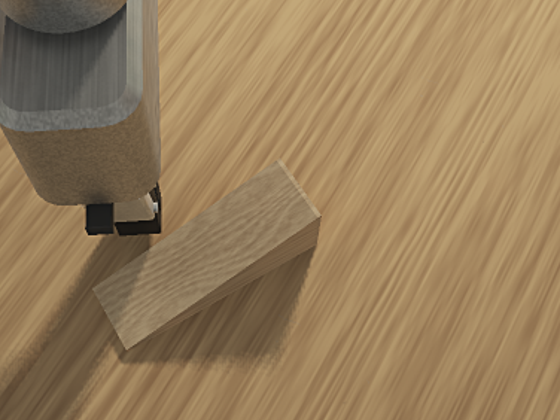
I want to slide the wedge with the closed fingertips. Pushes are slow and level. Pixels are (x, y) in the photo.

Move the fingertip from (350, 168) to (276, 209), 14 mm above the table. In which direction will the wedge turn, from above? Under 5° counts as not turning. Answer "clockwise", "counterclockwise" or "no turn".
no turn
